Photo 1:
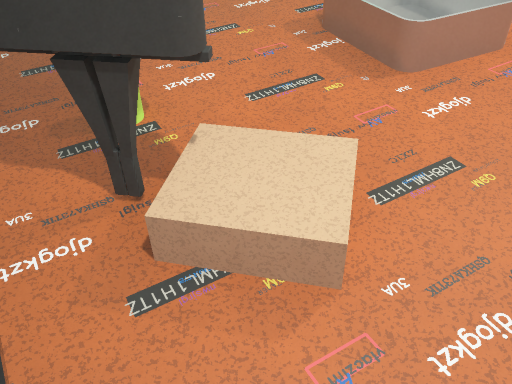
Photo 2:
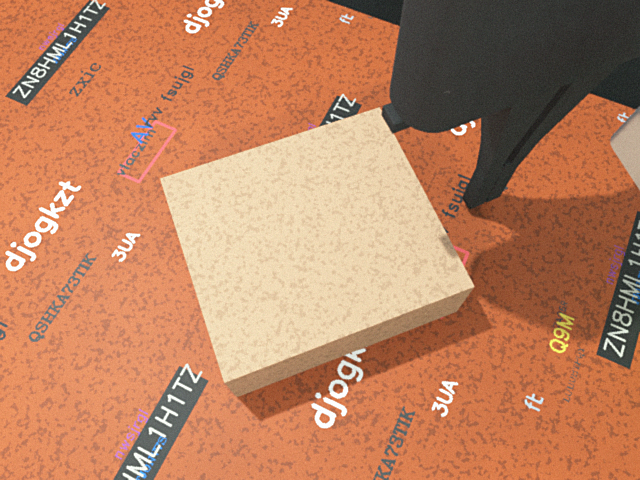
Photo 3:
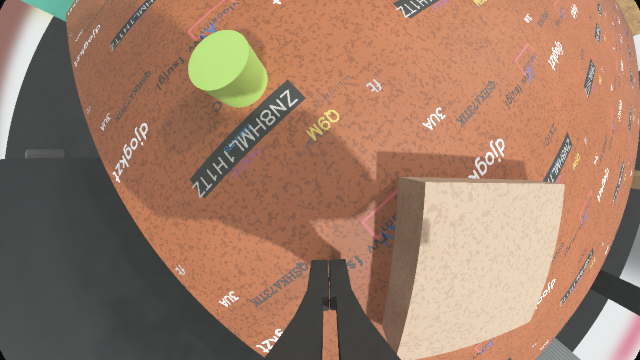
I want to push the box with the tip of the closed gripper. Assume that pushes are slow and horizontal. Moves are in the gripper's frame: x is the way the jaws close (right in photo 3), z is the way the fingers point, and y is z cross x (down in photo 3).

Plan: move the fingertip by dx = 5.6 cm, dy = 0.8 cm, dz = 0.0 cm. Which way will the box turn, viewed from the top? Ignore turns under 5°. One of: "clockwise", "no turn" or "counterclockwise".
no turn
